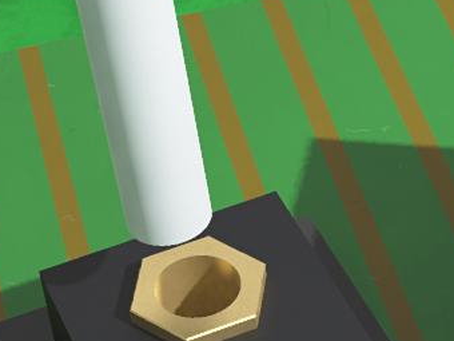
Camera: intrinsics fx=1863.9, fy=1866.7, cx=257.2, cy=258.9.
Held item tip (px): (169, 217)
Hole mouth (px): (197, 286)
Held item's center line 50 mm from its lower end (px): (136, 57)
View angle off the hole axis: 44.6°
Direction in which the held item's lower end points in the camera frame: [0.12, 0.74, 0.66]
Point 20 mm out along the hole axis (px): (190, 231)
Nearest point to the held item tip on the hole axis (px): (189, 225)
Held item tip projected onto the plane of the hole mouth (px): (178, 277)
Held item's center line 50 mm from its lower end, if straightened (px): (146, 63)
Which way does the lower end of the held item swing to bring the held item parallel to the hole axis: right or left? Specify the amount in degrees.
Left, 2.5°
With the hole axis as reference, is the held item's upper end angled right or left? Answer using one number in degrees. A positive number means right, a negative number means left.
-2.5
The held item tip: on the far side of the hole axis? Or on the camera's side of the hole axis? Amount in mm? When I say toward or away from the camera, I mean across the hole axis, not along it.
Far side, 4.0 mm
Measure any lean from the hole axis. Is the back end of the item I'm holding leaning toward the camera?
No.
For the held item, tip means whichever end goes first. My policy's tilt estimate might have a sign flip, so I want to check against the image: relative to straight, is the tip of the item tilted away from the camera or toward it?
The tip is tilted toward the camera.
